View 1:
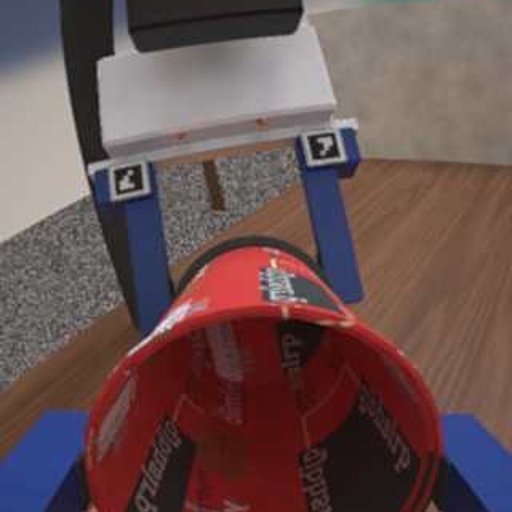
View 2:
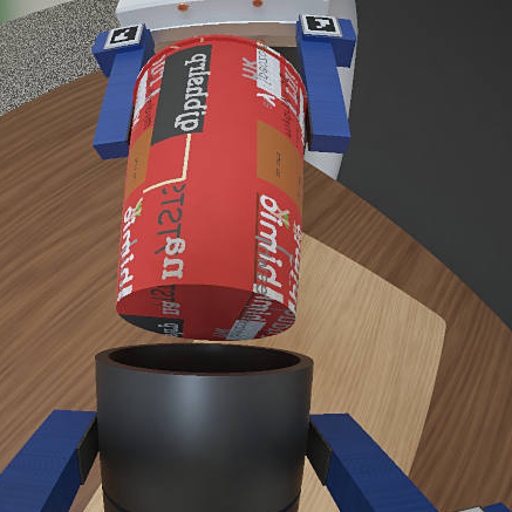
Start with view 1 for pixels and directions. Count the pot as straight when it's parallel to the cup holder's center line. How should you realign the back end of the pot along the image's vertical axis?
Tilt it up
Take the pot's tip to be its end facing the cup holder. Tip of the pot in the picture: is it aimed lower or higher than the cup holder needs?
higher
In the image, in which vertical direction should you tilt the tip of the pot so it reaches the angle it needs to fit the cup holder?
Down
